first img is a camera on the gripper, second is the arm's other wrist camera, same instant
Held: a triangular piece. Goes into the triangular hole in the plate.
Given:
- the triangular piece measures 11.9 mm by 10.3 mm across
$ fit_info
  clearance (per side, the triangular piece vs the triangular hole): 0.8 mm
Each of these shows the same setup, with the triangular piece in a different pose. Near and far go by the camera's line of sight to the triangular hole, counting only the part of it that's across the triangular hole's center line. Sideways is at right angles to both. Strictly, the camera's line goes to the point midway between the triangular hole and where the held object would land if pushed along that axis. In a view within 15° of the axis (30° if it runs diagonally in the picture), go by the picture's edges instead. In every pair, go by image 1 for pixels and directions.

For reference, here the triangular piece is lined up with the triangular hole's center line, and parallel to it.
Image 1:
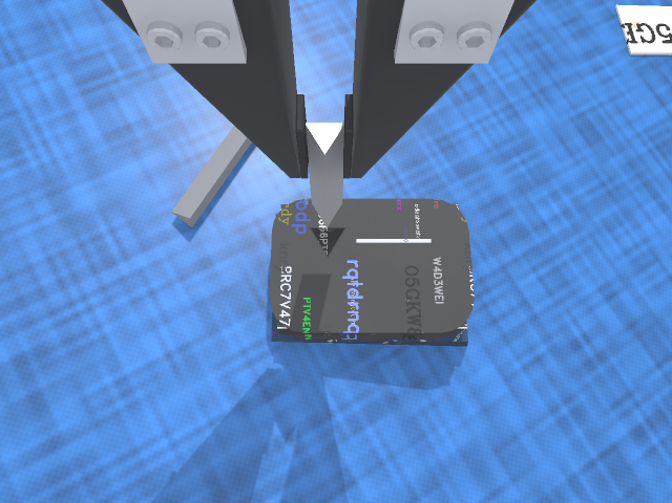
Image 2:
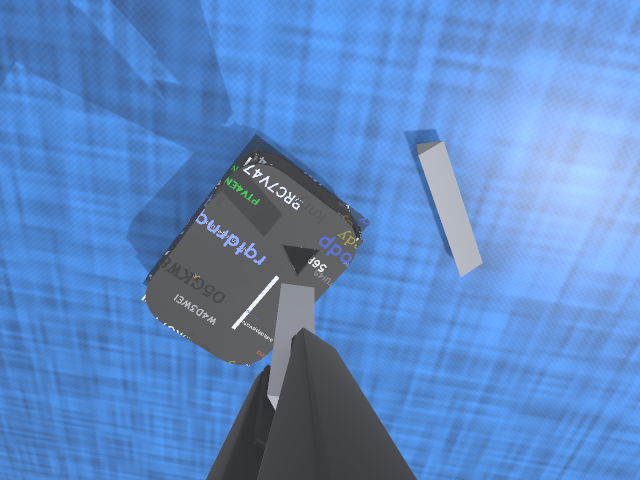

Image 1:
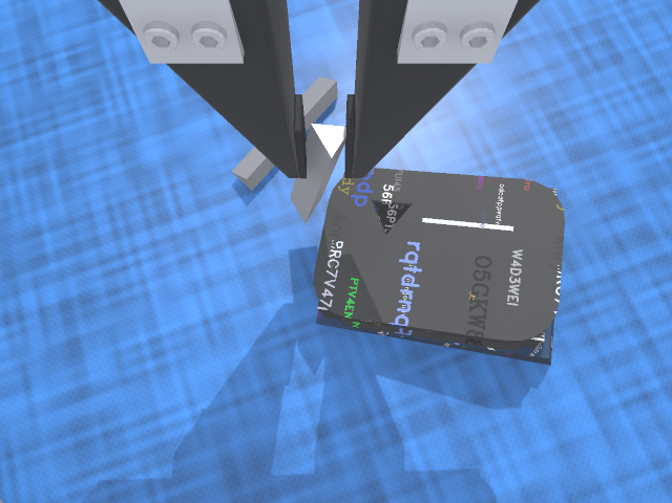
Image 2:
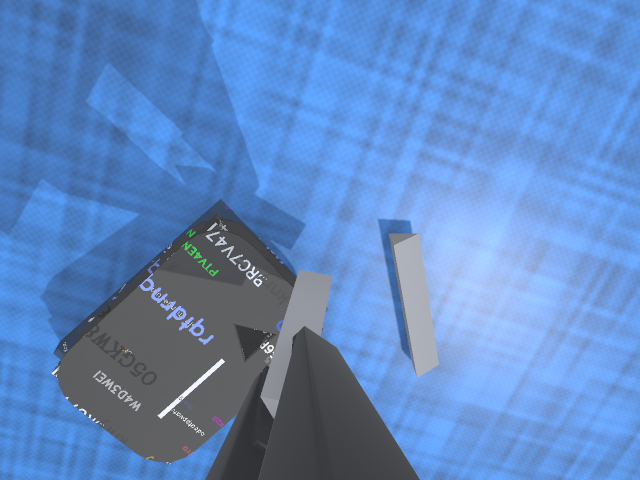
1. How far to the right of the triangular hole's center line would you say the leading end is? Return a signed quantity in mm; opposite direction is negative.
-28

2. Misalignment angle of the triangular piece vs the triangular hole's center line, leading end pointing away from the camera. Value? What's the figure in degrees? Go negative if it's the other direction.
12

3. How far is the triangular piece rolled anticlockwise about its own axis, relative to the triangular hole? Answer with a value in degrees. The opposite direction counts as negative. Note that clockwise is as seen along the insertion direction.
11

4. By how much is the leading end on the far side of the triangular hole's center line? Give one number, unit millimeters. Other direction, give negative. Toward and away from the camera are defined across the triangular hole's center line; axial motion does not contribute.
15

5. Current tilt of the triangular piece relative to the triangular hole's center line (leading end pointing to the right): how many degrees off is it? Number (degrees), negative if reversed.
-19

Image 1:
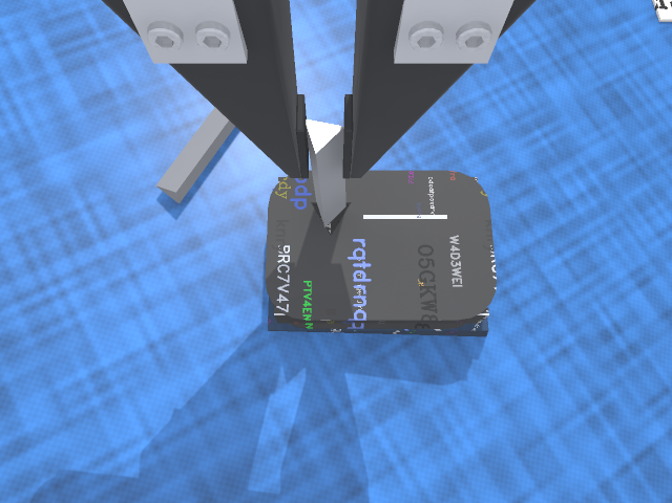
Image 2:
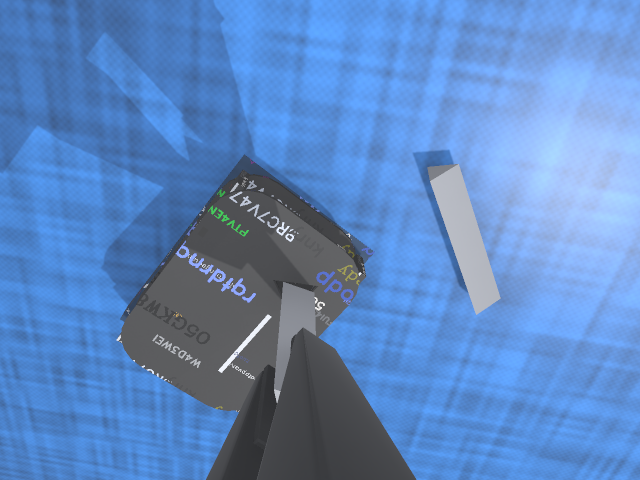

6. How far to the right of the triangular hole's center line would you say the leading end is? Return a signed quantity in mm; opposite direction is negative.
-1

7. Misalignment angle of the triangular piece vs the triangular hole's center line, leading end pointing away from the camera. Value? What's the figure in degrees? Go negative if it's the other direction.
0

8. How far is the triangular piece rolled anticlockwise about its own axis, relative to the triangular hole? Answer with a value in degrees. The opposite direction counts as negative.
-13

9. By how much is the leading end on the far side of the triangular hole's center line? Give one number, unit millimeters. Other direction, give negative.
0

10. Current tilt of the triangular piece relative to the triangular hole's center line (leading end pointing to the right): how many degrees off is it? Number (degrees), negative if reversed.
2

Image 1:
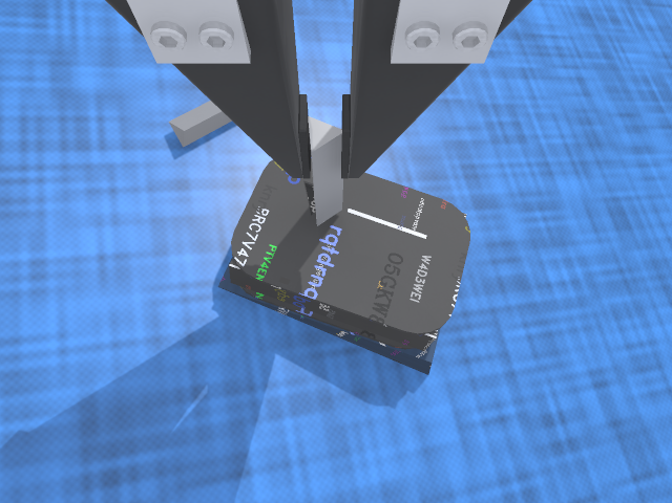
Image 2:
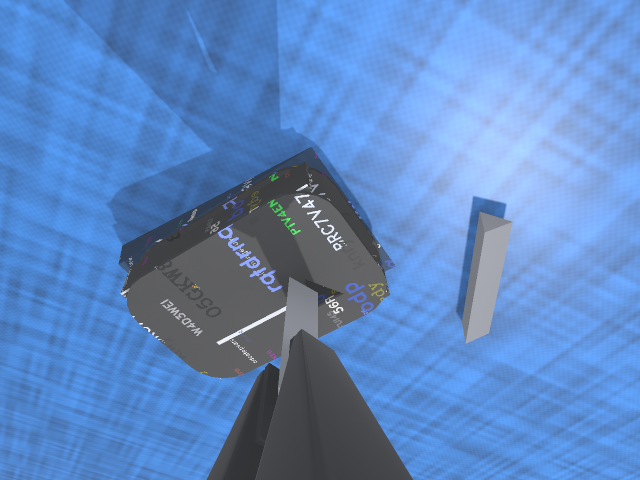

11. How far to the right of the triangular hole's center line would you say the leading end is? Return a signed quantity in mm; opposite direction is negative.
3

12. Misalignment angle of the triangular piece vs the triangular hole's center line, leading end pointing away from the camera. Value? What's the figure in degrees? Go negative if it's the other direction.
10

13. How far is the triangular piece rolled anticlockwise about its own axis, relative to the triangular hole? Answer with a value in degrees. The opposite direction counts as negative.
-6

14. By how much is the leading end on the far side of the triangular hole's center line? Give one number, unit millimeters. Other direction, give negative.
-7

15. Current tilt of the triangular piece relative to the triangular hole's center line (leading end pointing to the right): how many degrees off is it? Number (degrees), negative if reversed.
5

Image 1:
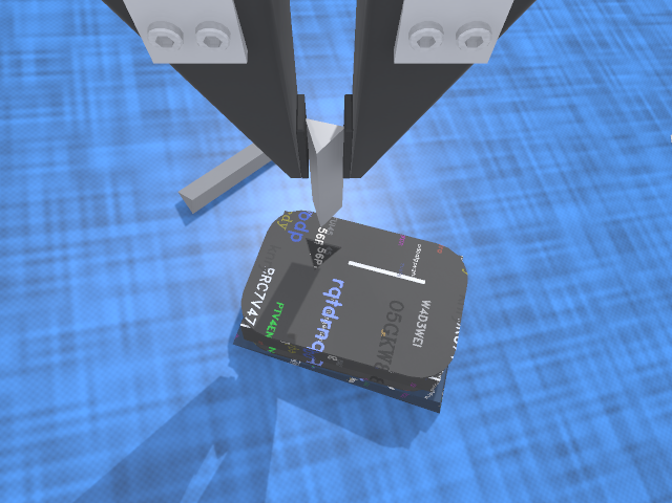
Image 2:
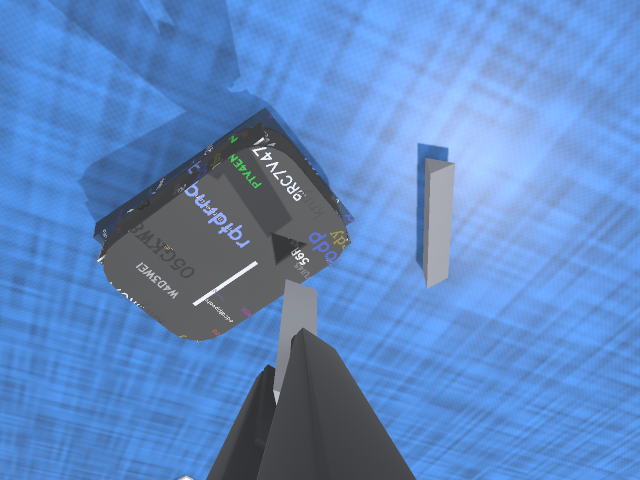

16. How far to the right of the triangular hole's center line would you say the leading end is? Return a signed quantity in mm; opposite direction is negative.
1

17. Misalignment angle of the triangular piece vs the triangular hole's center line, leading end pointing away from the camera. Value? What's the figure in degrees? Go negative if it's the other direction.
12

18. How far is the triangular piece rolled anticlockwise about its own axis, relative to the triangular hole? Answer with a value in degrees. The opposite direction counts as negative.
2

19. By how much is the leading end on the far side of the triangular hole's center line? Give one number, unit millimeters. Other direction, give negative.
5

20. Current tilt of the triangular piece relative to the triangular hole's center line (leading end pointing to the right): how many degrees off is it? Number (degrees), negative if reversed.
2
